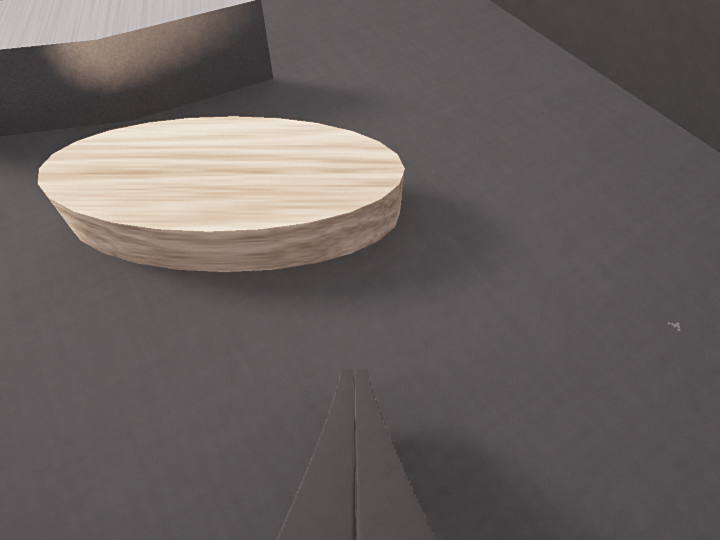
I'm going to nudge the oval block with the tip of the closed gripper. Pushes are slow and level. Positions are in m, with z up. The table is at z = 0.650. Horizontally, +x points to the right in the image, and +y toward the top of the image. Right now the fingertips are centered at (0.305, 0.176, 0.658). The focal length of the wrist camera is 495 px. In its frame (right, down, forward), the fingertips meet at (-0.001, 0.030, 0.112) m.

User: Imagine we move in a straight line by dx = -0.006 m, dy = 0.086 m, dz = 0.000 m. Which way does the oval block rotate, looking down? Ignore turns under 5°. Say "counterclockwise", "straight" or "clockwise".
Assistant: counterclockwise

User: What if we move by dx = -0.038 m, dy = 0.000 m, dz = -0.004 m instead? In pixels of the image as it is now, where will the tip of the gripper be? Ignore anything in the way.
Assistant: (189, 405)

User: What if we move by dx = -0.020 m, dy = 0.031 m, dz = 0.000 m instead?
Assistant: (278, 285)
